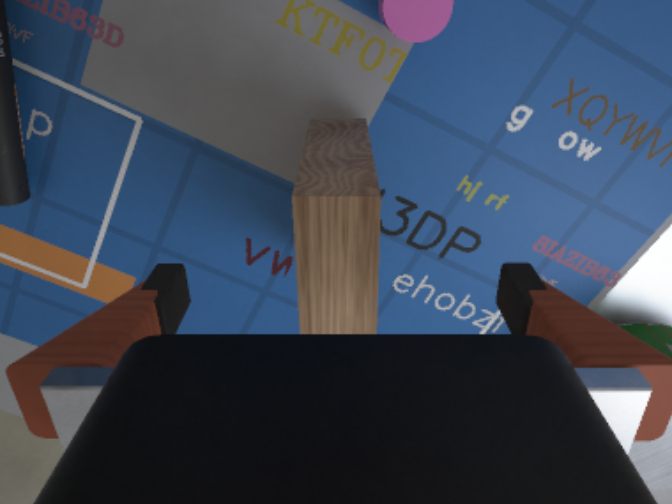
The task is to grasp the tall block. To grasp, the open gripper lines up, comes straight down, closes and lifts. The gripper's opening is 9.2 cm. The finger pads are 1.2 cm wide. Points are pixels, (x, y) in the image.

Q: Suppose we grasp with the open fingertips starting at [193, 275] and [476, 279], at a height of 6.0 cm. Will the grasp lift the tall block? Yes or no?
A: Yes
